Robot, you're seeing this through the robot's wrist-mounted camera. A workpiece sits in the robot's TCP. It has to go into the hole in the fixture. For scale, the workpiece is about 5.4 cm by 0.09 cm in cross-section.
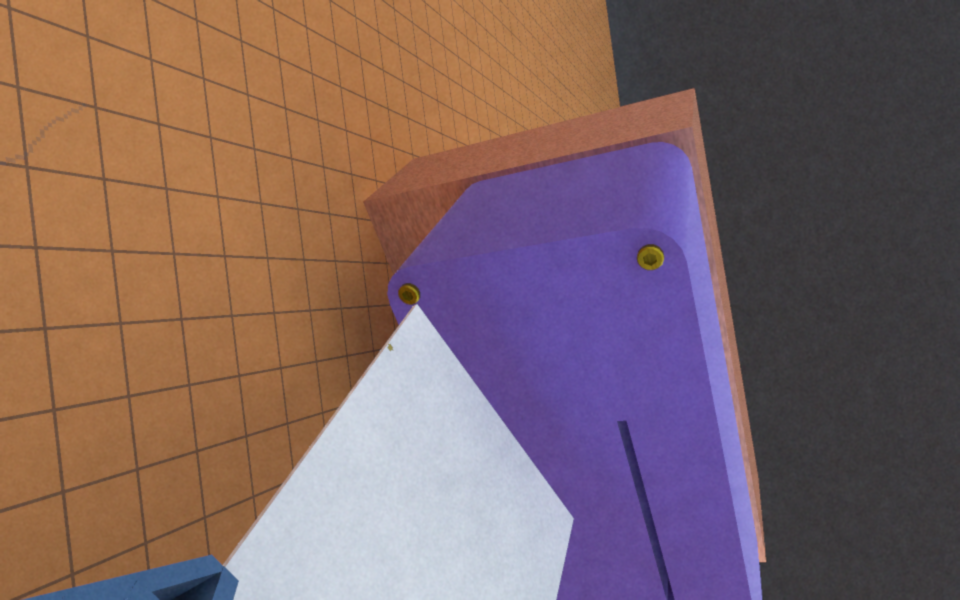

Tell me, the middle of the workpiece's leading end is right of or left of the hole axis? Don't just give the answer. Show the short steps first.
Tip at x=498, y=418, hole at x=648, y=519
Gap along the axis ≈ 12.1 mm
Pushed straight in, it lands at x=514, y=378
Its miss has a component of 161.0 px left
Scale that way ≈ 4.91 px/mm
Offset = 161.0 / 4.91 = 32.8 mm
So: Left
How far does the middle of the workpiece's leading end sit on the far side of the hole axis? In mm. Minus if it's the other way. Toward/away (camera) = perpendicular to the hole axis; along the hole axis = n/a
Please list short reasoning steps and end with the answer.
Tip at x=498, y=418, hole at x=648, y=519
Gap along the axis ≈ 12.1 mm
Pushed straight in, it lands at x=514, y=378
Its miss has a component of 101.5 px towards the camera
Scale that way ≈ 3.47 px/mm
Offset = 101.5 / 3.47 = 29.3 mm
So: -29.3
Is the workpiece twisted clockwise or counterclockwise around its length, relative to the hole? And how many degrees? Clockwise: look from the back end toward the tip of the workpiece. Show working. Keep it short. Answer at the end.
Across its tip, its midline runs from x=420, y=310 to x=568, y=513
Matched to the hole, that would run from x=454, y=300 to x=536, y=516
So it's rolled about 16° counterclockwise
So: Counterclockwise, 16°
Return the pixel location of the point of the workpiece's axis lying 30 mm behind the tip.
x=444, y=552
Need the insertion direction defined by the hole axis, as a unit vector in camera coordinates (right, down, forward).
[0.29, -0.50, 0.81]
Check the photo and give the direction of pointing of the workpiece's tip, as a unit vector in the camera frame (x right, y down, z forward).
[0.29, -0.50, 0.81]
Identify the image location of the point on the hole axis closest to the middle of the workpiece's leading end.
x=644, y=567
